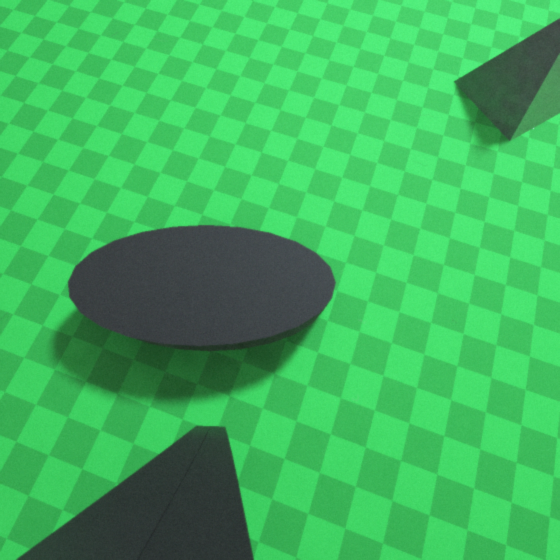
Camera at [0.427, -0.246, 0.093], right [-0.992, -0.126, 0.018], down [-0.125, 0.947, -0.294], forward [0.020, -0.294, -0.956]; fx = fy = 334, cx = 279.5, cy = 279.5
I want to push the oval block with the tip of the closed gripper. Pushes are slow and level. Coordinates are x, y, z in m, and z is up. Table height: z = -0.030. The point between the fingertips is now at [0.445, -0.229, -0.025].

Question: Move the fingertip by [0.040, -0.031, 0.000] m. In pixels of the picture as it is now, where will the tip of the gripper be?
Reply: [116, 321]

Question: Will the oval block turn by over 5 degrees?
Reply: Yes
